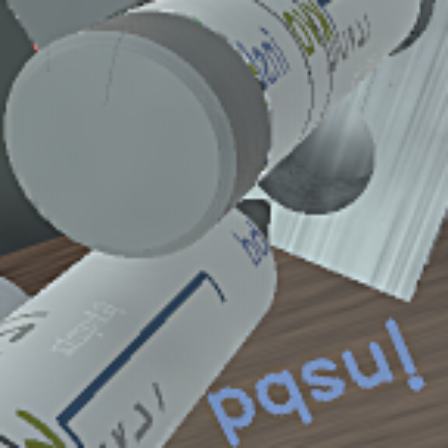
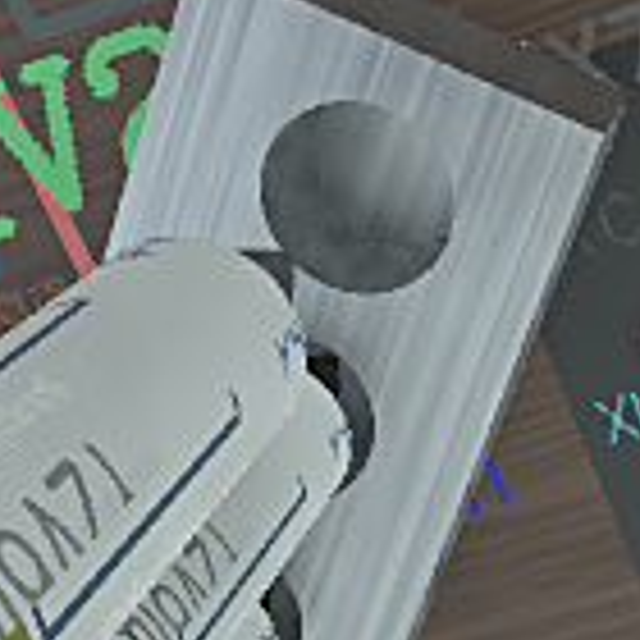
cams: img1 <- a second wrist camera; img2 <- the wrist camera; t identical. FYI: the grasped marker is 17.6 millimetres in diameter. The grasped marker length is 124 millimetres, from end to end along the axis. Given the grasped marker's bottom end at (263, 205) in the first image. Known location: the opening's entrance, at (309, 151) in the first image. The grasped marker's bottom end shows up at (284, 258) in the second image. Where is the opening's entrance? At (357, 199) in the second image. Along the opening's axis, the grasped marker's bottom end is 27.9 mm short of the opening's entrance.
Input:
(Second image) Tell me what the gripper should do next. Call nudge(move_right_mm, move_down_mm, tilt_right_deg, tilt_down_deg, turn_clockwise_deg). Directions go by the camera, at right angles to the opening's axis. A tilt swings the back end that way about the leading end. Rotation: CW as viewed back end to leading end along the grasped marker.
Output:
nudge(0.0, 0.8, -1, 0, 0)
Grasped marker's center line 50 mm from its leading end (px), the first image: (131, 338)
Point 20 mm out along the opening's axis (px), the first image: (277, 184)
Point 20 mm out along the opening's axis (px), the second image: (307, 246)
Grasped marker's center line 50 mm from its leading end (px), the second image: (93, 443)
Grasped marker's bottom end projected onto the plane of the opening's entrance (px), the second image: (356, 191)
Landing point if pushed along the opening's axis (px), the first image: (310, 156)
